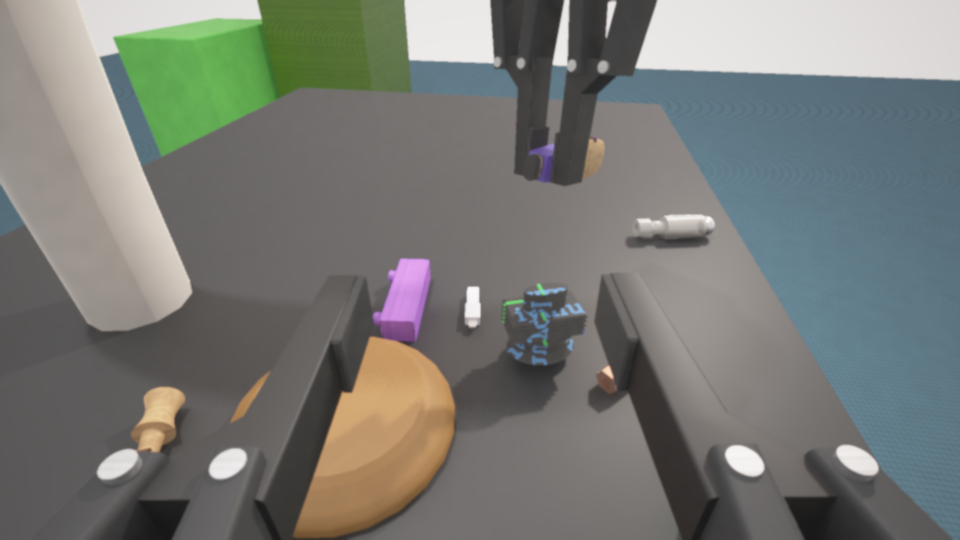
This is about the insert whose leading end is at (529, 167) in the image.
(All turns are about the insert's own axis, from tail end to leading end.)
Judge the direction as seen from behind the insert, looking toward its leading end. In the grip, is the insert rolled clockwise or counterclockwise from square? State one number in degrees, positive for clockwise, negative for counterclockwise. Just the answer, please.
-4
